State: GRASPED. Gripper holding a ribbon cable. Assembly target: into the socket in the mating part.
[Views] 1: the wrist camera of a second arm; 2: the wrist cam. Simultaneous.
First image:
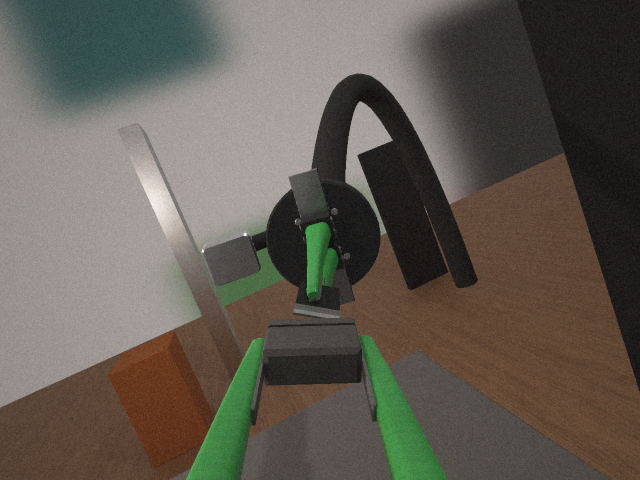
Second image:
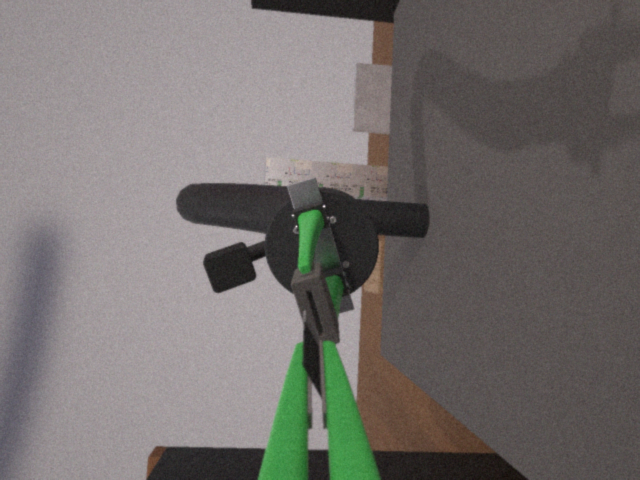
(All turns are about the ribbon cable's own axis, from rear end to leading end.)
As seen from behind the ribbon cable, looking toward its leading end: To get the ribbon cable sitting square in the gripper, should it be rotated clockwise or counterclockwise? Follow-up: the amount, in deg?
clockwise, 26°
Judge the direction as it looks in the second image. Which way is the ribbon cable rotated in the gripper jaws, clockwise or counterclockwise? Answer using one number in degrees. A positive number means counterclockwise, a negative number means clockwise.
26
